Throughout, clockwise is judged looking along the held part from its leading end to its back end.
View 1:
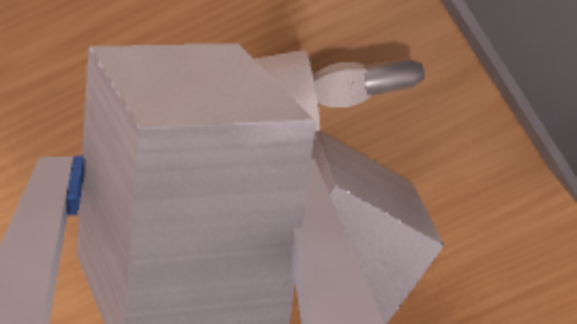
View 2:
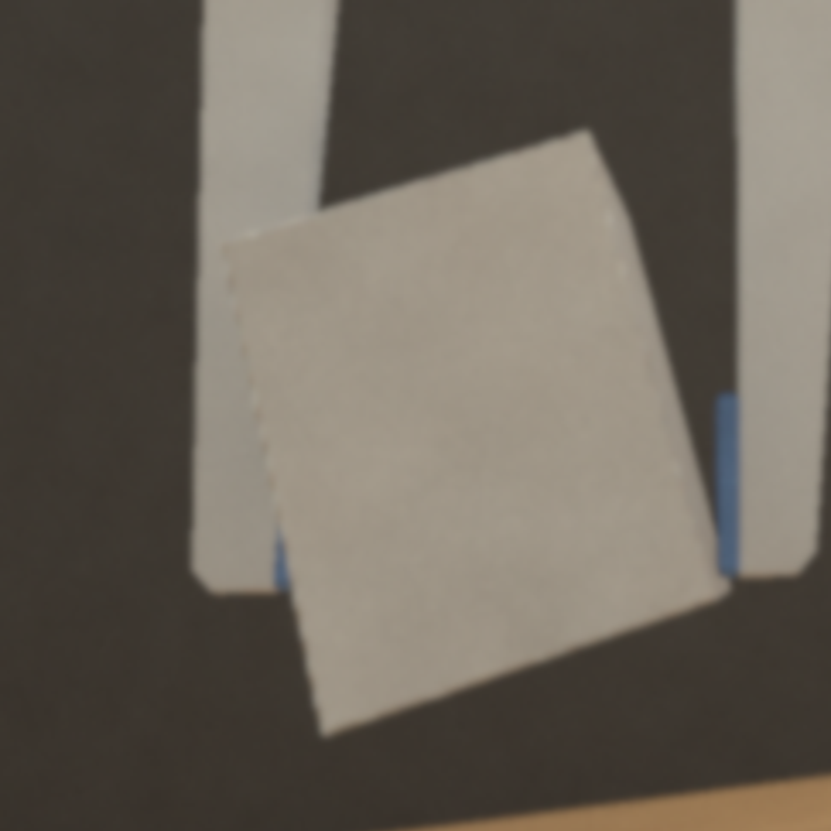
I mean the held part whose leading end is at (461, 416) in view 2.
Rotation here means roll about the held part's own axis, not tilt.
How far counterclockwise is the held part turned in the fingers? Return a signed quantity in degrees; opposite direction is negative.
+17

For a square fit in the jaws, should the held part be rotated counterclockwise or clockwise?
clockwise
